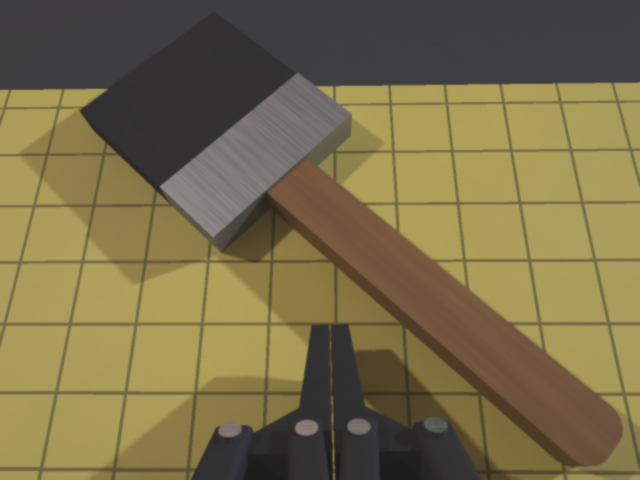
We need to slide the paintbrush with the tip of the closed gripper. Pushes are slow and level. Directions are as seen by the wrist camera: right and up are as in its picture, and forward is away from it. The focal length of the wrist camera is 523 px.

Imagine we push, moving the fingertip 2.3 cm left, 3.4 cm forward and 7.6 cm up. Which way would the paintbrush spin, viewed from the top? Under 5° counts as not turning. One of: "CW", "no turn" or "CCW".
no turn
